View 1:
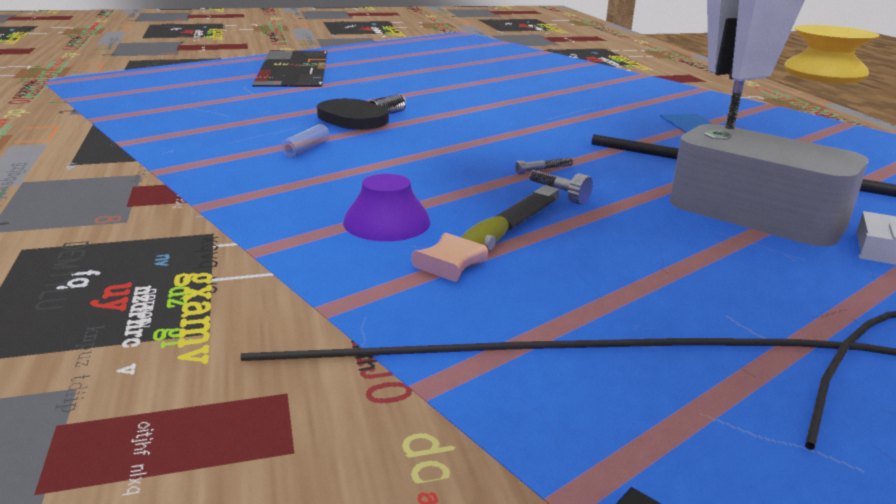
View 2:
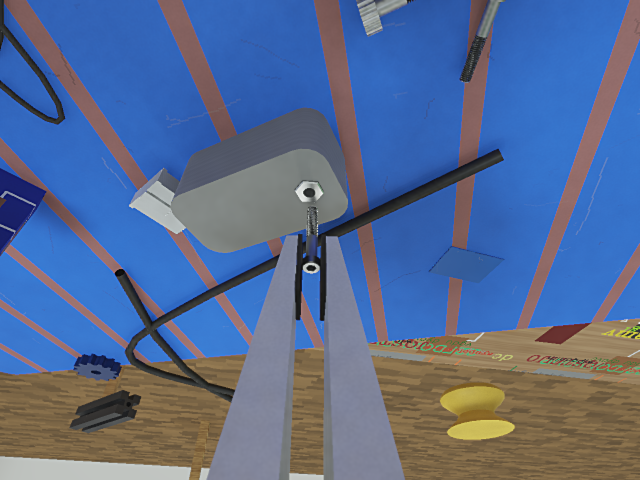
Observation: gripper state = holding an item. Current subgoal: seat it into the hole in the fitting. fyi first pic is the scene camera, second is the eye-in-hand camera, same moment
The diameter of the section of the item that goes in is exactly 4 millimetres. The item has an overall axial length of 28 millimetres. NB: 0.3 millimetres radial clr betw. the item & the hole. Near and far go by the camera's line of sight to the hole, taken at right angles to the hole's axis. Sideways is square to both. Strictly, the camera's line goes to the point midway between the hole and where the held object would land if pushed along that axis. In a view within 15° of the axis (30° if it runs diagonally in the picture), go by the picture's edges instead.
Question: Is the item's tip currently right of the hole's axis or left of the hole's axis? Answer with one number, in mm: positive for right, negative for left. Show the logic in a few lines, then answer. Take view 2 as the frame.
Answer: Tip at (312, 209), hole at (309, 192)
Gap along the axis ≈ 1.0 mm
Pushed straight in, it lands at (312, 207)
Its miss has a component of 3.8 px right
Scale that way ≈ 2.72 px/mm
Offset = 3.8 / 2.72 = 1.4 mm
=> 1.4

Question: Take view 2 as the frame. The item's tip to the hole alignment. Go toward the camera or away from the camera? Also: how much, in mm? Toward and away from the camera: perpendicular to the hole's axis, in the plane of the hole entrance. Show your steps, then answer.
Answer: View 2: tip at (312, 209), hole at (309, 192)
View 1: tip at (729, 128), hole at (718, 133)
Let g be the gap along the axis, d the offset away from view 2's camera, and s the offset to the right in view 2
s ≈ 1.4 mm
In view 2 it looks 6.1 mm out along the axis: 0.65 g + 0.76 d - 0.01 s = 6.1
In view 1 it looks 2.6 mm out along the axis: 0.96 g + 0.2 d + 0.18 s = 2.6
Solving: g = 0.9 mm, d = 7.2 mm
=> 7.2 mm toward
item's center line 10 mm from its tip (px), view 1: (734, 104)
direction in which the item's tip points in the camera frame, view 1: [-0.03, 0.89, 0.45]
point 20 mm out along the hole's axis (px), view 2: (307, 232)
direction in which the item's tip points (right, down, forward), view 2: [0.01, -0.72, 0.69]
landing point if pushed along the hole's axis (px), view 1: (729, 130)

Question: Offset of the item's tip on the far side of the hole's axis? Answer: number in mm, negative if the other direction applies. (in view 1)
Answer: 6.2

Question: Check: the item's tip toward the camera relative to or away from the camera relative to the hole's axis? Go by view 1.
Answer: away
